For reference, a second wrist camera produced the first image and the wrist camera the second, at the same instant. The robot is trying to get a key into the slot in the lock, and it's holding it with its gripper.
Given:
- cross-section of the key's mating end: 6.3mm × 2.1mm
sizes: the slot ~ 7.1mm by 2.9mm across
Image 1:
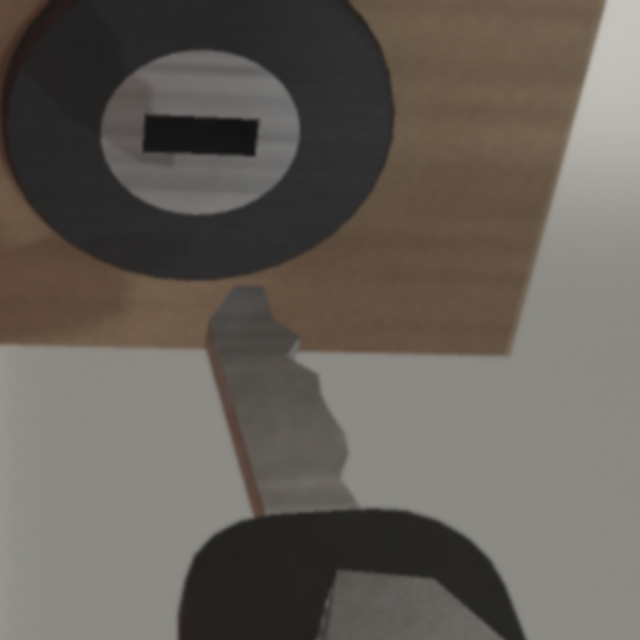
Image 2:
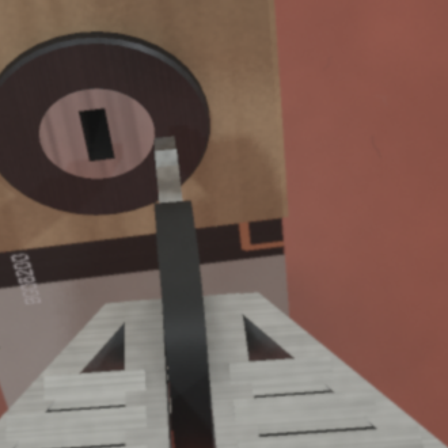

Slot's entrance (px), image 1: [200, 135]
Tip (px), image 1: [246, 298]
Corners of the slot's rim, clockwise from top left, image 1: [144, 113], [259, 118], [255, 156], [142, 151]
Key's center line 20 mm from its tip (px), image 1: [321, 539]
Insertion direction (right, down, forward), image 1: [-0.10, -0.76, 0.64]
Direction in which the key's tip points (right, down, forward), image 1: [-0.24, -0.77, 0.59]
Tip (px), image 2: [164, 145]
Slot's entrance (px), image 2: [97, 135]
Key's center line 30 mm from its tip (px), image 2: [184, 340]
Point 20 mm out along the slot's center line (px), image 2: [98, 268]
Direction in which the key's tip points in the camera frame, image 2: [-0.05, -0.60, 0.80]
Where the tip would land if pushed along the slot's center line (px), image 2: [161, 104]
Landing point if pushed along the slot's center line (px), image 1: [238, 229]

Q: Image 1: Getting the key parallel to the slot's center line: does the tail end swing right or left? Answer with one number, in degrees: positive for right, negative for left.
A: -8

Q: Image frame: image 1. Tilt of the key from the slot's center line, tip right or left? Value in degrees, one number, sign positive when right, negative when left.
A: -8

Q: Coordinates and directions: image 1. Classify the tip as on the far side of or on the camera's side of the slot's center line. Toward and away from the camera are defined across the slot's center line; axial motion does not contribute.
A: Far side

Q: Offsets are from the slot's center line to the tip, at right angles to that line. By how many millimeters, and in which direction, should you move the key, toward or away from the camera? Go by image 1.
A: 7.7 mm toward the camera

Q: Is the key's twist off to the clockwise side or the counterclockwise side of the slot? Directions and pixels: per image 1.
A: clockwise

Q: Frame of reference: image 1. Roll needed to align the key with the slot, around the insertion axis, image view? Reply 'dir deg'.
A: ccw 4

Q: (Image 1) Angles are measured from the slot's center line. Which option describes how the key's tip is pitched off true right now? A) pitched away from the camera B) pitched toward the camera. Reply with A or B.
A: B

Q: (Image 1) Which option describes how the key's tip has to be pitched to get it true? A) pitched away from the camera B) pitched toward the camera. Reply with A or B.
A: A
